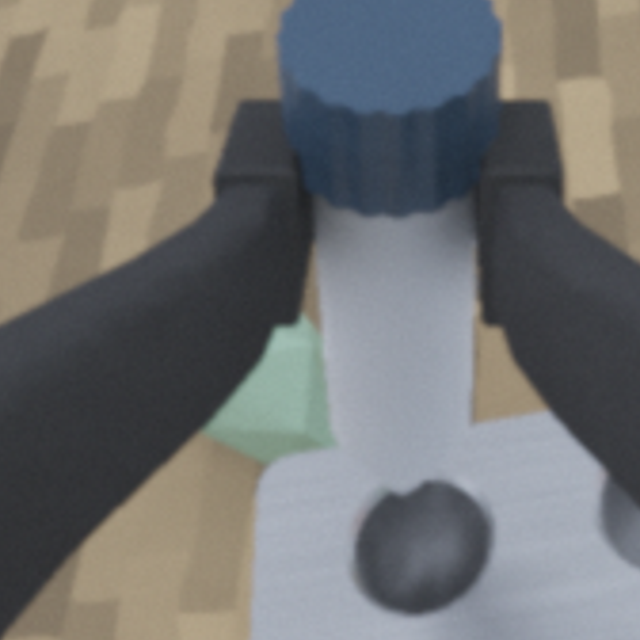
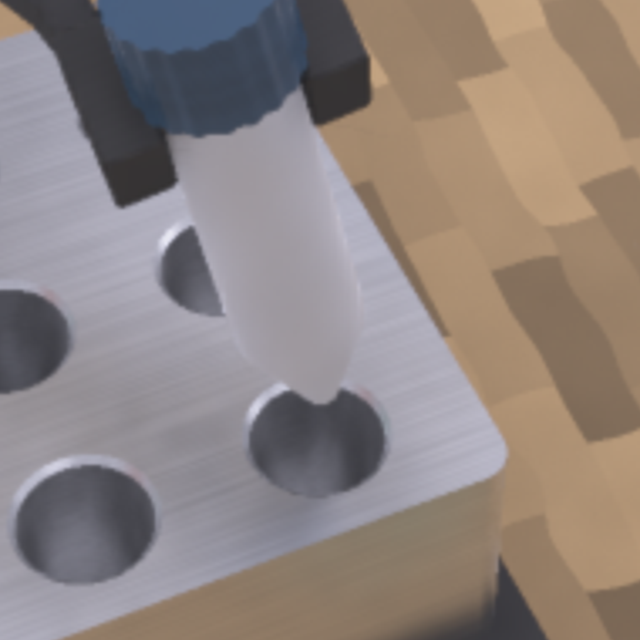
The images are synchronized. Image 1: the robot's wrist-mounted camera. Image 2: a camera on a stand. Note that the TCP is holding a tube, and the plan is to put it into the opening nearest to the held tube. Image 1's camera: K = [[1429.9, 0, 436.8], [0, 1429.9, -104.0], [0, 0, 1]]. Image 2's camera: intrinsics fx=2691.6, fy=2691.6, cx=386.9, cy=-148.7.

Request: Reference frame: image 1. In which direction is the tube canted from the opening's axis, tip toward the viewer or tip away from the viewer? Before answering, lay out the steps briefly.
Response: Tip at (402, 477)
50 mm back along its center line: (395, 230)
If it were straight, that would be at (307, 226)
The difference has a component of 31.9 px toward the viewer
At about 6.84 px/mm, that's 31.9 / 6.84 = 4.7 mm
Its upper end leans asin(4.7 / 50) = 5° that way, so its tip points away from the viewer
Answer: away

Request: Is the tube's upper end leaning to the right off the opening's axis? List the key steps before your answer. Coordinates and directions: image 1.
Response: Tip at (402, 477)
50 mm back along its center line: (395, 230)
If it were straight, that would be at (307, 226)
The difference has a component of 79.7 px to the right
At about 9.24 px/mm, that's 79.7 / 9.24 = 8.6 mm
Its upper end leans asin(8.6 / 50) = 10° that way, so its tip points to the left
Answer: yes

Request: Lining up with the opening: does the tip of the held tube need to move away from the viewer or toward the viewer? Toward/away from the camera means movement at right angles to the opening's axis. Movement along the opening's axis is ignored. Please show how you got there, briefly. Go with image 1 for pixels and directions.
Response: Image 1: tip at (402, 477), opening at (420, 539)
Image 2: tip at (322, 390), opening at (317, 434)
Let g be the gap along the axis, d the offset away from image 1's camera, and s the offset to the right in image 1
s ≈ 0.7 mm
In image 1 it looks 7.7 mm out along the axis: 0.52 g + 0.85 d = 7.7
In image 2 it looks 5.7 mm out along the axis: 0.6 g - 0.61 d - 0.52 s = 5.7
Solving: g = 11.9 mm, d = 1.8 mm
Answer: toward
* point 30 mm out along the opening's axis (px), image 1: (370, 410)
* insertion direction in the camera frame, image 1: [0.19, 0.79, 0.58]
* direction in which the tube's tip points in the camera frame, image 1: [0.00, 0.79, 0.62]
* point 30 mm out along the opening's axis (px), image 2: (317, 291)
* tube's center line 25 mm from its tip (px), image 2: (285, 276)
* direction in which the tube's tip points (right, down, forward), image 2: [0.17, 0.72, 0.68]
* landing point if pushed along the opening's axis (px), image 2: (322, 445)
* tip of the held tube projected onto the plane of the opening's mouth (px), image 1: (420, 526)
